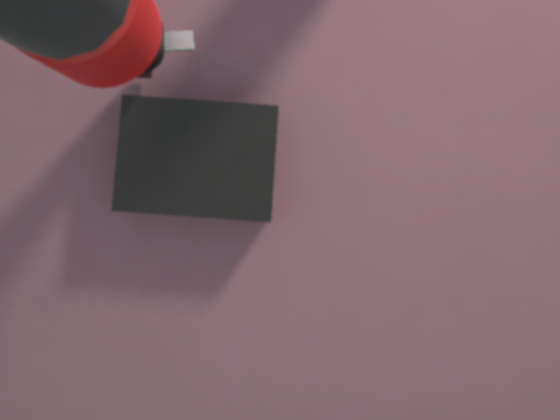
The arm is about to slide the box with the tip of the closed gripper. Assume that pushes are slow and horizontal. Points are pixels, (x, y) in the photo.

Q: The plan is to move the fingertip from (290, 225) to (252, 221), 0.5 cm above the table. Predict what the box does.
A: It slides, and turns clockwise by about 10° (seen from above).
